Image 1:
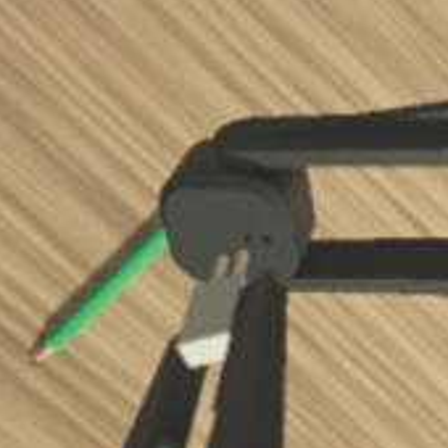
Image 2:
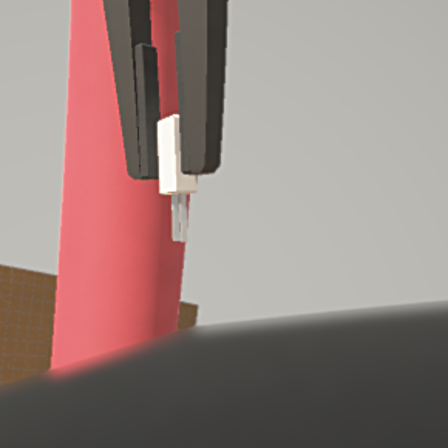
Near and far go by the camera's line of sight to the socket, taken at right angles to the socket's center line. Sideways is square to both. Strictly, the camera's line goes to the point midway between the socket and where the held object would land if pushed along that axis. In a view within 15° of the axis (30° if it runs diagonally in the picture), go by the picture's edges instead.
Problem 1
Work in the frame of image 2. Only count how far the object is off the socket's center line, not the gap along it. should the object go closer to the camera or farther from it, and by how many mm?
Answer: farther from the camera, 5.3 mm
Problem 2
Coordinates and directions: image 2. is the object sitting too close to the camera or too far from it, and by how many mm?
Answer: too close to the camera, 5.3 mm
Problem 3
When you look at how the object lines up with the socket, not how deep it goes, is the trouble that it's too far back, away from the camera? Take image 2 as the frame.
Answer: No
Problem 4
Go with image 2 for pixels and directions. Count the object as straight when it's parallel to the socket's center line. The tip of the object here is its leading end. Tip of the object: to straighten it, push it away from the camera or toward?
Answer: Toward
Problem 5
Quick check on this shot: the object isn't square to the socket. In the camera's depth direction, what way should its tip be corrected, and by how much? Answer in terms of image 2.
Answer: Toward the camera, 9°
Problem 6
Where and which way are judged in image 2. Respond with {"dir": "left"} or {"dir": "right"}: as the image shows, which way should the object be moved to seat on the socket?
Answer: {"dir": "left"}
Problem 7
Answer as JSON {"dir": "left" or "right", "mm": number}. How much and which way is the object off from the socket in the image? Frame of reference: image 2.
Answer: {"dir": "right", "mm": 16.2}
